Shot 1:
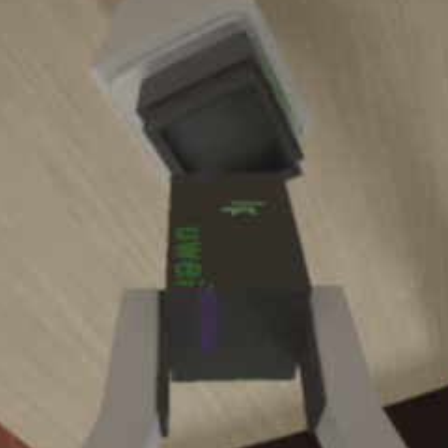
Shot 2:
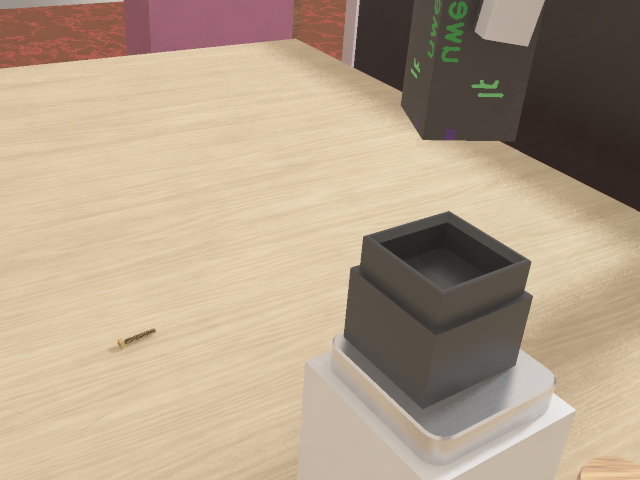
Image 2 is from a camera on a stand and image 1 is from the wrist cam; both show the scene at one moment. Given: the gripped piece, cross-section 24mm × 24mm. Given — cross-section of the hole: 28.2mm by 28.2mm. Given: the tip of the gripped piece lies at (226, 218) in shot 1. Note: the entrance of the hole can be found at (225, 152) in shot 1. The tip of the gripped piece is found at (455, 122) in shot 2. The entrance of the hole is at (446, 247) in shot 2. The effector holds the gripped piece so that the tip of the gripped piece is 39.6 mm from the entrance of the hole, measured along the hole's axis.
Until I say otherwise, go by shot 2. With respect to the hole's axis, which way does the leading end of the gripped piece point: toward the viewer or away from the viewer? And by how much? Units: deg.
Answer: 0°
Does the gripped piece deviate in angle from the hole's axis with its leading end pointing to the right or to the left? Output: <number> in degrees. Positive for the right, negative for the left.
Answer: 0
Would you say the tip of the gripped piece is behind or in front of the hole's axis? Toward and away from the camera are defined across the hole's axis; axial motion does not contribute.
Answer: in front
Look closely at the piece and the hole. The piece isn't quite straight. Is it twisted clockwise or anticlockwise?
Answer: clockwise
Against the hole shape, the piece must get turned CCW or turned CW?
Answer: CCW
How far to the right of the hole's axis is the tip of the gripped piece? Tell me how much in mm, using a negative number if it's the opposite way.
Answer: -3.3
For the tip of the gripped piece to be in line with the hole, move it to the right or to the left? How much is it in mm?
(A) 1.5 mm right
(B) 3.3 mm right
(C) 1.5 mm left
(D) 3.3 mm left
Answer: B
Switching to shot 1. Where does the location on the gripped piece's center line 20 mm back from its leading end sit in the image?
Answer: (231, 277)
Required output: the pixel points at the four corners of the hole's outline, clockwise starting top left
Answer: (157, 134), (249, 91), (289, 171), (204, 207)
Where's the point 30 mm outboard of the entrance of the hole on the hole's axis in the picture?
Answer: (232, 210)
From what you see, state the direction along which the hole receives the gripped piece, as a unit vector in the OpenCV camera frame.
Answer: [0.00, -0.71, 0.71]
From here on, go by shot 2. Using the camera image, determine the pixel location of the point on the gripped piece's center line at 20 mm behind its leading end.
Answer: (468, 47)
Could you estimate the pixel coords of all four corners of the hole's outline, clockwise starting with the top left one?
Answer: (378, 237), (448, 216), (515, 257), (443, 284)
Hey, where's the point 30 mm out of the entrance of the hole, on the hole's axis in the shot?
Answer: (462, 153)
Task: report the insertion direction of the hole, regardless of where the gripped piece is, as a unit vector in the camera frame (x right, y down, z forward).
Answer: [-0.06, 0.86, 0.50]
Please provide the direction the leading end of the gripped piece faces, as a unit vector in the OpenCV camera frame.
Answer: [-0.07, 0.86, 0.51]
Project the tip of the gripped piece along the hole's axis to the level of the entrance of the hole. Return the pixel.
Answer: (433, 251)
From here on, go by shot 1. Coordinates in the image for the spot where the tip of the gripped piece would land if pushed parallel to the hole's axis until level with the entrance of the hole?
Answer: (217, 139)
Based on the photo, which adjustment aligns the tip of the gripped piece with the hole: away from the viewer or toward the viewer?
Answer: away
